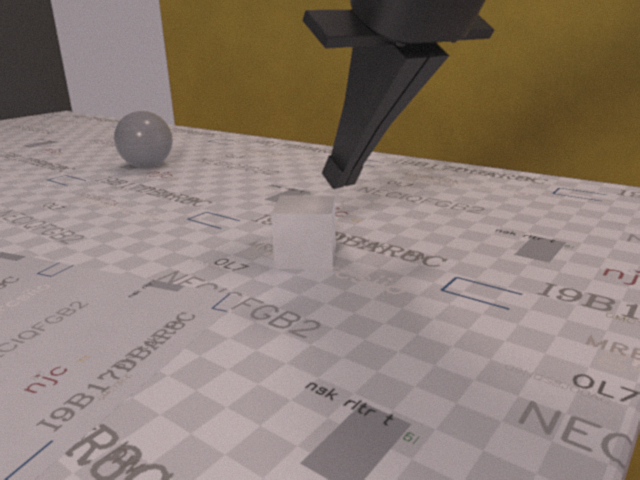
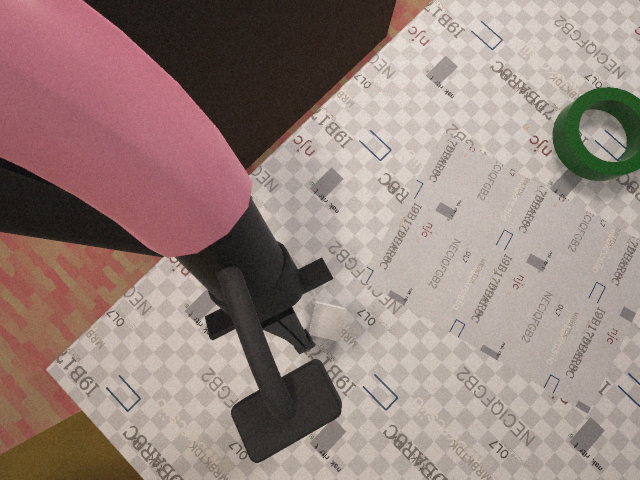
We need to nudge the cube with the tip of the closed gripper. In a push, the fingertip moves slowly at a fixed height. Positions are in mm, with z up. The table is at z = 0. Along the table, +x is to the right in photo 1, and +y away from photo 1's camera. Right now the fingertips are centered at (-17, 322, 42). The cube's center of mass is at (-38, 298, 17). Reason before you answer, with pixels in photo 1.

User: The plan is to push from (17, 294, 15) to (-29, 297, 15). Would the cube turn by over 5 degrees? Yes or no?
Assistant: Center of mass: (305, 231)
Path: (396, 234) to (320, 233)
The line of the push goes through the center of mass.
That leaves almost no lever to turn it.
Answer: No
